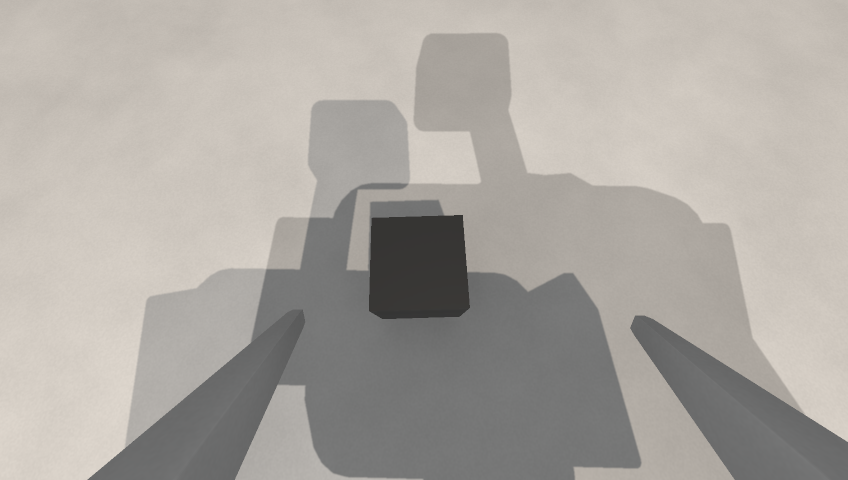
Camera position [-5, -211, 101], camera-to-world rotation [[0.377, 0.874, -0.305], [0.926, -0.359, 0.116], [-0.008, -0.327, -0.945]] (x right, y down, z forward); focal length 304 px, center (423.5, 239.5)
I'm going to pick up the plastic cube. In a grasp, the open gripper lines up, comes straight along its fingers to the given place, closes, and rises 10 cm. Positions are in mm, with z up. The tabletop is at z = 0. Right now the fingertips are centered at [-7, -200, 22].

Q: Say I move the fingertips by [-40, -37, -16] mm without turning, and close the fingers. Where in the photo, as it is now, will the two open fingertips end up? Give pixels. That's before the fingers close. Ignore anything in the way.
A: [181, 247] and [430, 251]

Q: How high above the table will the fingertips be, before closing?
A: 6 mm

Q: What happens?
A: A finger hits the plastic cube on the way in.
